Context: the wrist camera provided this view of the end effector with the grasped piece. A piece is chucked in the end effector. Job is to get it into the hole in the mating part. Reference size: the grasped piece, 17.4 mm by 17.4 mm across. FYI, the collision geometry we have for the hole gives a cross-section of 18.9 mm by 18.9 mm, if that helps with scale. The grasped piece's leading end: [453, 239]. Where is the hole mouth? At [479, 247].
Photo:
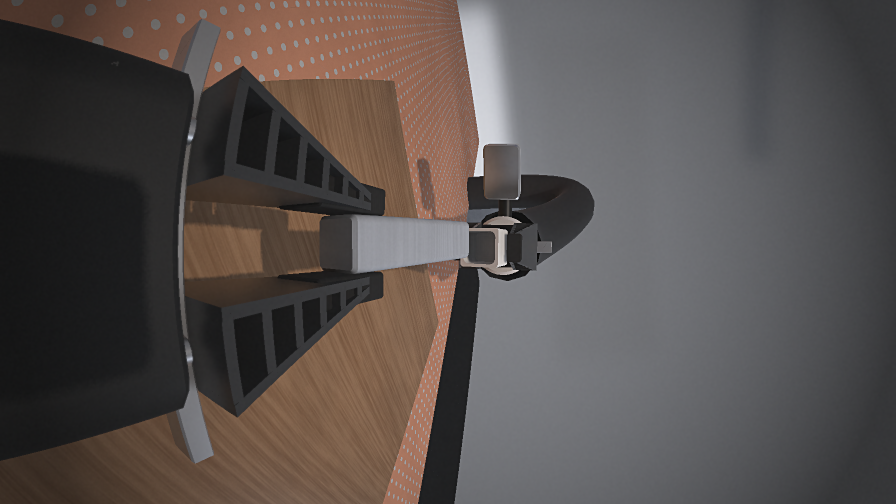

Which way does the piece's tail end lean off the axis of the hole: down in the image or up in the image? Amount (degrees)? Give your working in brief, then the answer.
Leading end at [453, 239]
50 mm back along its center line: [389, 241]
If it were straight, that would be at [399, 238]
The difference has a component of 3.6 px down in the image
At about 2.79 px/mm, that's 3.6 / 2.79 = 1.3 mm
Its tail end leans asin(1.3 / 50) = 1° that way, so its leading end points up in the image
So: down, 1°
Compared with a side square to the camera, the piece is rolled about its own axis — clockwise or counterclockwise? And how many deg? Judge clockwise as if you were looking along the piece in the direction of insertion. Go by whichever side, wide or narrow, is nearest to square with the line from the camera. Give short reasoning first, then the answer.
Across its leading end, its midline runs from [453, 254] to [453, 224]
Square to the camera, that would run from [454, 254] to [453, 224]
So it's rolled about 2° clockwise
So: clockwise, 2°
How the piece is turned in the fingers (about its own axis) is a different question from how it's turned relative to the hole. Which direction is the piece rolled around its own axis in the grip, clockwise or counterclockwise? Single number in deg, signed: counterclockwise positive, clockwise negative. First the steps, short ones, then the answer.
Across its leading end, its midline runs from [453, 254] to [453, 224]
Square in the fingers, that would run from [453, 254] to [453, 224]
So it's rolled about 0°
So: 0
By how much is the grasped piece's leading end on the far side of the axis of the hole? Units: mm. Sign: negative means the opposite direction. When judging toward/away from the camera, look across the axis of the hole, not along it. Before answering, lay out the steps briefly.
Leading end at [453, 239], hole at [479, 247]
Gap along the axis ≈ 29.9 mm
Pushed straight in, it lands at [473, 240]
Its miss has a component of 5.5 px away from the camera
Scale that way ≈ 1.65 px/mm
Offset = 5.5 / 1.65 = 3.3 mm
So: +3.3
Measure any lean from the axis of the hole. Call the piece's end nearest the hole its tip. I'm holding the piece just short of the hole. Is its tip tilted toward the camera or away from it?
Toward the camera.
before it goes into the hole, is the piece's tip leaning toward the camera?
yes
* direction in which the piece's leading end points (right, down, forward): [0.46, -0.05, 0.88]
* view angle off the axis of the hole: 18°
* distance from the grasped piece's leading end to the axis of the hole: 5.4 mm
